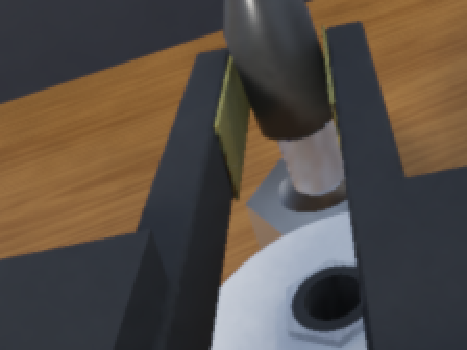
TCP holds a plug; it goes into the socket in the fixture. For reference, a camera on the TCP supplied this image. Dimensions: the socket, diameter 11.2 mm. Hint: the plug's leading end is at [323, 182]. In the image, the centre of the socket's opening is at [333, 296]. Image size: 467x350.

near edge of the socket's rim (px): [339, 318]
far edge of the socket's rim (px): [328, 276]
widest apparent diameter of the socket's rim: 61 px
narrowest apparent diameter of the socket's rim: 43 px
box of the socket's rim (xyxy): [304, 274, 363, 320]
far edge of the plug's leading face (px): [320, 172]
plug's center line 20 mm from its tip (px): [289, 87]
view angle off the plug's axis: 59.0 degrees
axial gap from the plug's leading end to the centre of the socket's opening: 20 mm
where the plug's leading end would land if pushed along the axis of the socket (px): [348, 268]
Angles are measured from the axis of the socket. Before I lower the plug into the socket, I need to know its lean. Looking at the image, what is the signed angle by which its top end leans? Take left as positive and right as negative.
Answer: 3.3°
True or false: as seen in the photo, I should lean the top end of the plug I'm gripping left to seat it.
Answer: False
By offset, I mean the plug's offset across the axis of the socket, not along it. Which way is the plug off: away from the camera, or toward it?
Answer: away
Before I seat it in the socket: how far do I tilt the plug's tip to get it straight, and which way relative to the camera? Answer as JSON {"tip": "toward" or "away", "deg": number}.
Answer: {"tip": "away", "deg": 2.8}
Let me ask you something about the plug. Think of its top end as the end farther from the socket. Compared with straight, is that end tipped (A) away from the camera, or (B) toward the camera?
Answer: A
